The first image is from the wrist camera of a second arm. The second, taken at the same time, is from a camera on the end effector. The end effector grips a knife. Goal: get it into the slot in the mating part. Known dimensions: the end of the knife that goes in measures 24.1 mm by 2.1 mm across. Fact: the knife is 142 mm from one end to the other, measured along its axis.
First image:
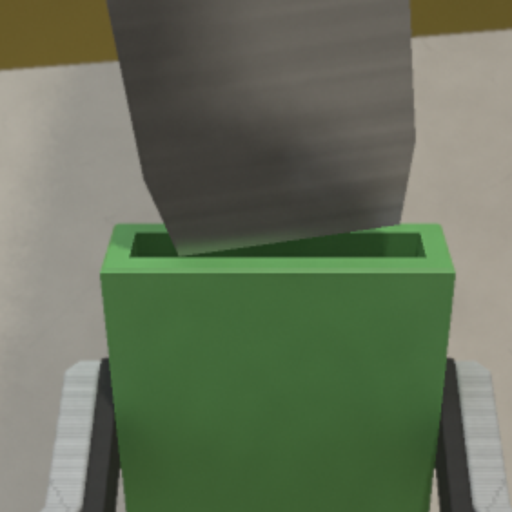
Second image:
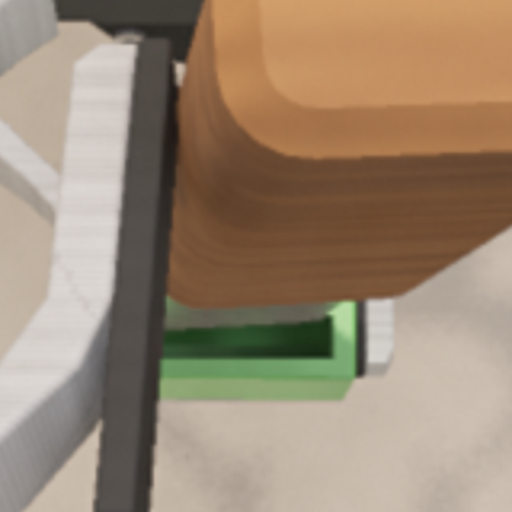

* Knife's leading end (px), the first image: (289, 238)
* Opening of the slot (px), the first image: (277, 244)
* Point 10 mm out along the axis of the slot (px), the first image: (277, 142)
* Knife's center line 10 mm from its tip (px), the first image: (275, 134)
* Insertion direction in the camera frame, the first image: [0.00, 0.81, 0.58]
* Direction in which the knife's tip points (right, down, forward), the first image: [0.12, 0.80, 0.58]
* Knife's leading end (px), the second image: (214, 322)
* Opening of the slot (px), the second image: (222, 336)
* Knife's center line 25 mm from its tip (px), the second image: (233, 299)
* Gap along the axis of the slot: 1.4 mm
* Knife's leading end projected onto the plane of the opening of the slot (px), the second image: (214, 323)
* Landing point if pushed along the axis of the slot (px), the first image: (288, 252)
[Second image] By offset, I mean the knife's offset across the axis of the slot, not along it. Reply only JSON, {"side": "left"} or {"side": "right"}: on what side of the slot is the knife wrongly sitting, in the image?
{"side": "left"}
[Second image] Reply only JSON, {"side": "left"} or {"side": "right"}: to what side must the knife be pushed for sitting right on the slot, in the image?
{"side": "right"}
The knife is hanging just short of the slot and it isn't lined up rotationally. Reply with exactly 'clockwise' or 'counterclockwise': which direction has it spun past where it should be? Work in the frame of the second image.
counterclockwise
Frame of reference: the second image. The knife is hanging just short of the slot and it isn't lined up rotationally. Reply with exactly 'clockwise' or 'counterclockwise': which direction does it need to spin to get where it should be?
clockwise
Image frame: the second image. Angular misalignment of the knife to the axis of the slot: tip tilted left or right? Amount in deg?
7° left
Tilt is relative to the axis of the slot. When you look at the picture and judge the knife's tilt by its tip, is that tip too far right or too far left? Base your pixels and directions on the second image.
The tip is too far left.
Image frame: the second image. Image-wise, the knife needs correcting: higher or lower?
Lower
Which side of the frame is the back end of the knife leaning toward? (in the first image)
Left
